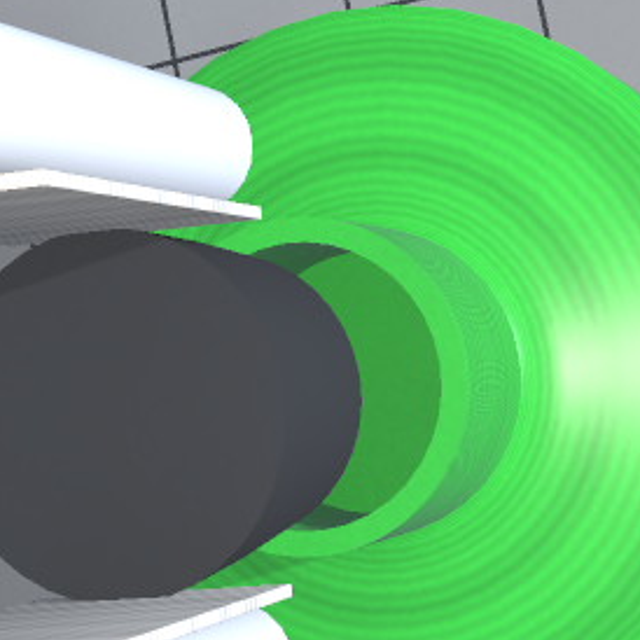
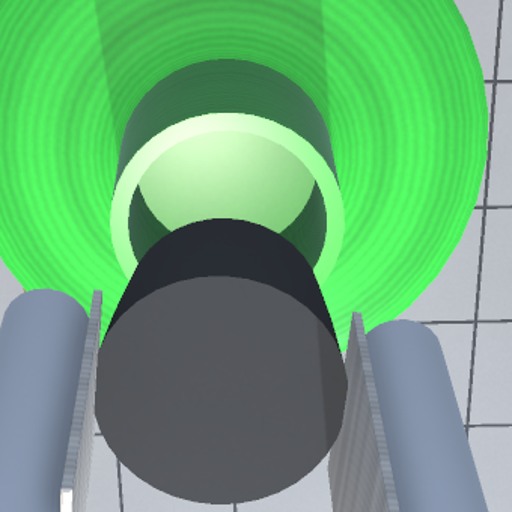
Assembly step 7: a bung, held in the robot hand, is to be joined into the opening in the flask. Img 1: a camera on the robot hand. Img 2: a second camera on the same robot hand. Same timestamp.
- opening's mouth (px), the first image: (301, 386)
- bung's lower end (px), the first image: (225, 397)
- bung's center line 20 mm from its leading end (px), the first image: (120, 414)
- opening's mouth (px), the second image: (227, 226)
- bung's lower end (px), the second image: (224, 311)
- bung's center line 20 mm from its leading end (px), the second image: (220, 386)
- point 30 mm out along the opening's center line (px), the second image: (229, 329)
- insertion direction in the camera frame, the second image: [-0.02, -0.53, 0.85]
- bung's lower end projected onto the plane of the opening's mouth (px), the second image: (223, 232)
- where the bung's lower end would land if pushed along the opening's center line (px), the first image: (312, 390)
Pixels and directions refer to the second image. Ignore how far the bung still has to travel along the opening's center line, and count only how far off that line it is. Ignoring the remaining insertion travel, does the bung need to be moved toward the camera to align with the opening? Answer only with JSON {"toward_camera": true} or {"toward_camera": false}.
{"toward_camera": true}
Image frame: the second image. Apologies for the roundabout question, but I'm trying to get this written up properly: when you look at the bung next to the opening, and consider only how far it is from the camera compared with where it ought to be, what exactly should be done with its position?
Move it closer to the camera
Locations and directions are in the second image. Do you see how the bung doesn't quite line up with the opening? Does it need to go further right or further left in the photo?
It needs to go further right.
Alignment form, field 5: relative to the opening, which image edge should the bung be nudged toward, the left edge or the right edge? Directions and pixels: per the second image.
Right edge
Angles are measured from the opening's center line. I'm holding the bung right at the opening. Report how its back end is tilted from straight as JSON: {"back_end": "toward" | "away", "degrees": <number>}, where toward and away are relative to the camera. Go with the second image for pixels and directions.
{"back_end": "toward", "degrees": 3}
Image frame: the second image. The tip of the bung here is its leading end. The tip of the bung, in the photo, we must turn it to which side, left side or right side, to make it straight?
left
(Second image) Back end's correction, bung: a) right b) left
a
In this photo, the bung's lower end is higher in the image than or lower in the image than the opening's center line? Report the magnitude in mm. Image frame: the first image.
lower, 0.5 mm
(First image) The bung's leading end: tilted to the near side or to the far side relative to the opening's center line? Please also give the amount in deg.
near side, 3°
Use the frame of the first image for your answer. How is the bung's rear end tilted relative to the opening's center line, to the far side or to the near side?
far side
